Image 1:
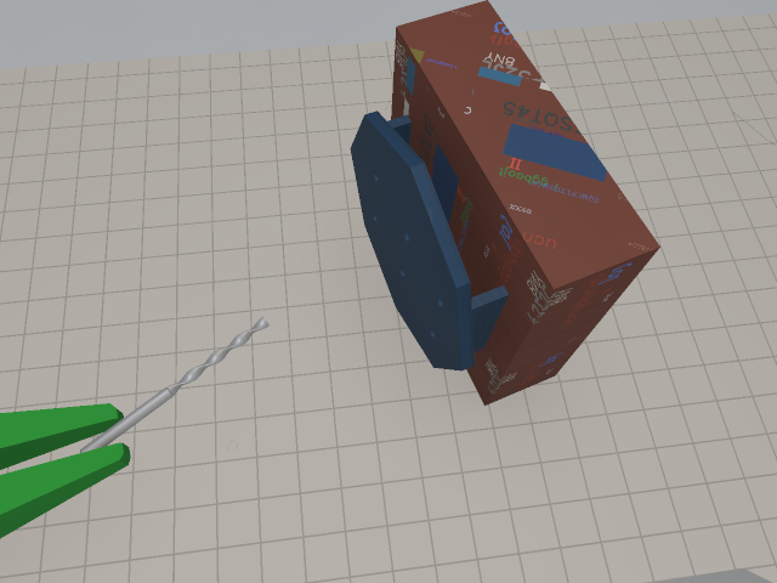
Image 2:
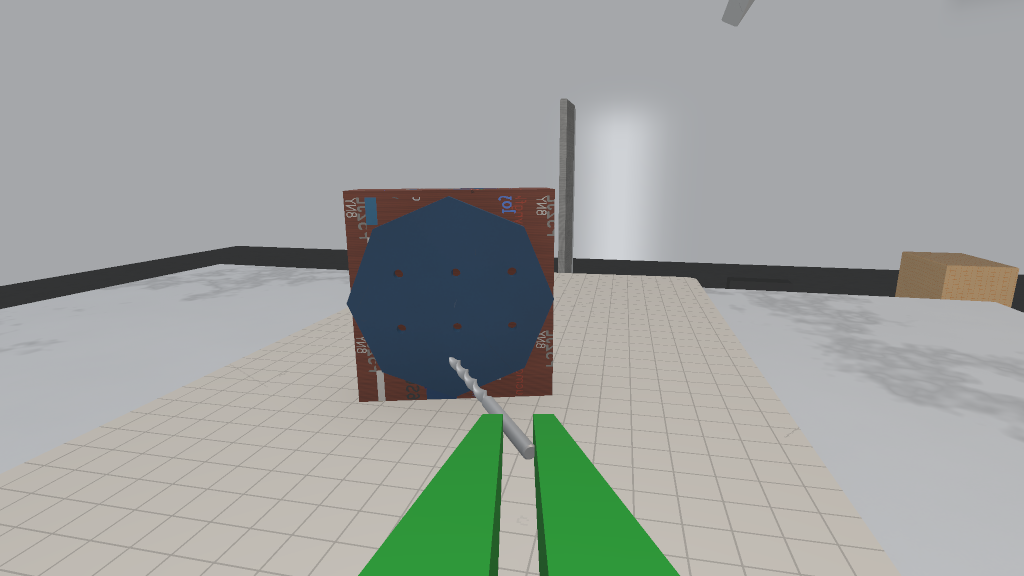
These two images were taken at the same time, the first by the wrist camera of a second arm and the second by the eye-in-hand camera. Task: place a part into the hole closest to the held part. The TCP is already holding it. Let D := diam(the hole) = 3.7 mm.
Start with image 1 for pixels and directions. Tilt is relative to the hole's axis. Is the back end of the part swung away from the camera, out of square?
No

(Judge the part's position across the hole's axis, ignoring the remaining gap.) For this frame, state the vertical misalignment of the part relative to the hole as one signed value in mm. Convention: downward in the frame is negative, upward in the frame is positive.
+1 mm

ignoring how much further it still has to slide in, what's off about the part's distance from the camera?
it's too close

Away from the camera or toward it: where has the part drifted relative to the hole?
Toward it

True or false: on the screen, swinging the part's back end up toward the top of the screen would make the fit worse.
False

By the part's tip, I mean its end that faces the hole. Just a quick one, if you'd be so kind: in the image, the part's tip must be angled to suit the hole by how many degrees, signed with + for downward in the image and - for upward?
+16°
